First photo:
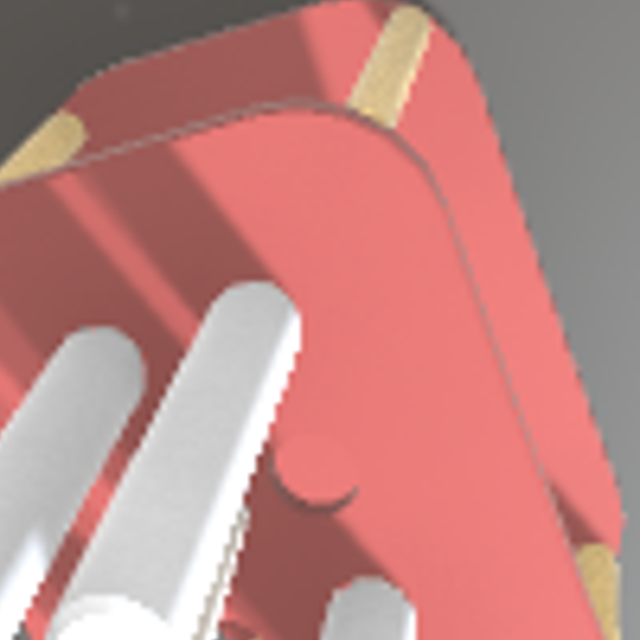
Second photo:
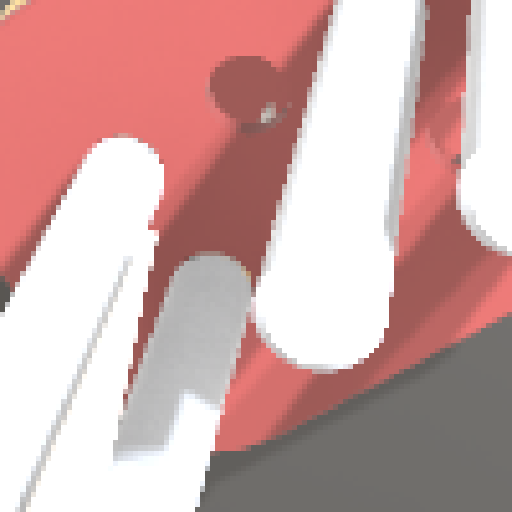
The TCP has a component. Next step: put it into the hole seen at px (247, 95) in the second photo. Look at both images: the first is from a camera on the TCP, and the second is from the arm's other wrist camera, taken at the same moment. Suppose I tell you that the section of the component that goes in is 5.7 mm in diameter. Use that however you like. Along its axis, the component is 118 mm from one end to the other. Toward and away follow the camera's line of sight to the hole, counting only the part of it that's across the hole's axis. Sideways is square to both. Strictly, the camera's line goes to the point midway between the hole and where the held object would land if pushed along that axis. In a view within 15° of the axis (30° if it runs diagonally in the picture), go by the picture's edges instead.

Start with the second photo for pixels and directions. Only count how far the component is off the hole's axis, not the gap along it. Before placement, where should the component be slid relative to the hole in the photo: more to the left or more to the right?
It should be slid more to the right.

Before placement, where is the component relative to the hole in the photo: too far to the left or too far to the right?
It's too far to the left.

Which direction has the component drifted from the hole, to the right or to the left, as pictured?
It has drifted to the left.

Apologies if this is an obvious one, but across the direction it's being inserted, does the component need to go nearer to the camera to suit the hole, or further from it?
nearer

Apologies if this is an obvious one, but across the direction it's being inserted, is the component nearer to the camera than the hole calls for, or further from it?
further

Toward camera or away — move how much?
6.4 mm toward the camera.

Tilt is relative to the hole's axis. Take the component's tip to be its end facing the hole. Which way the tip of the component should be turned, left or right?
It should be turned to the right.

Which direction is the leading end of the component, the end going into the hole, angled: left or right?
left
